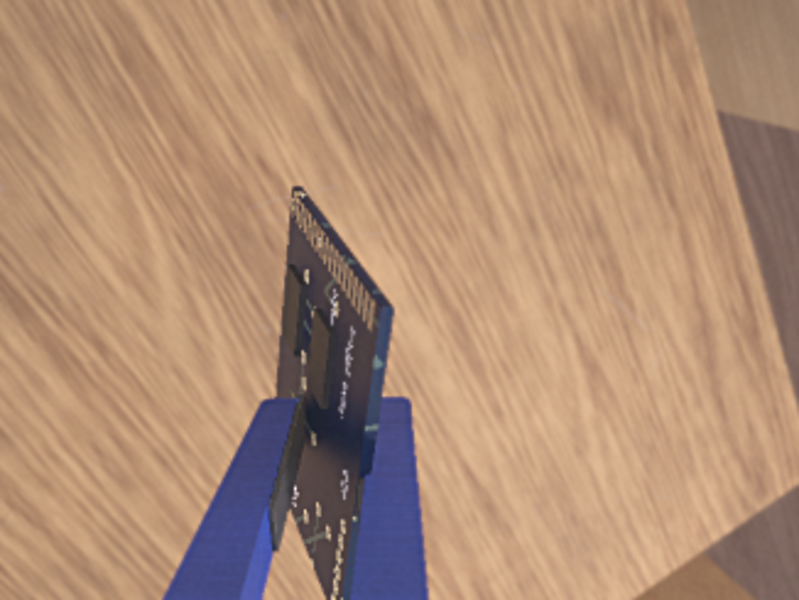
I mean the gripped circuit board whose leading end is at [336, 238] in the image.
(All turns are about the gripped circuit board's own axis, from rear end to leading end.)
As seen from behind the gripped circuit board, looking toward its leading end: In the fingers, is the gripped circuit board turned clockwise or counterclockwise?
Clockwise
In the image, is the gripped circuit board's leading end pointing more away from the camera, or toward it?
Toward
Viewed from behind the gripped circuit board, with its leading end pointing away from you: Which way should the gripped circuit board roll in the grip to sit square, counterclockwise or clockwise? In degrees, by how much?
22° counterclockwise
